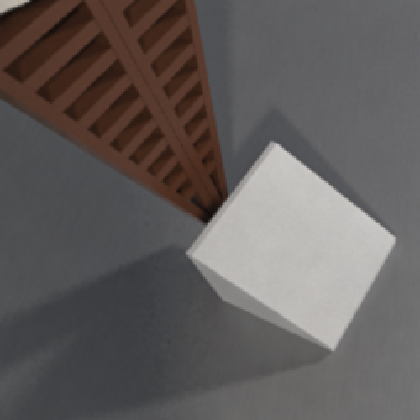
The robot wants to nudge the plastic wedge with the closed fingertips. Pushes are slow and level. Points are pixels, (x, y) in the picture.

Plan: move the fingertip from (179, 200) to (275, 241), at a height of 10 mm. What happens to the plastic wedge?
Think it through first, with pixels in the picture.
In the picture, it goes mostly right.
The center of mass is at (289, 247).
The push's line passes through the center of mass.
Pushing right, through the center of mass, slides it with almost no turn.
Answer: It slides along with almost no turn.
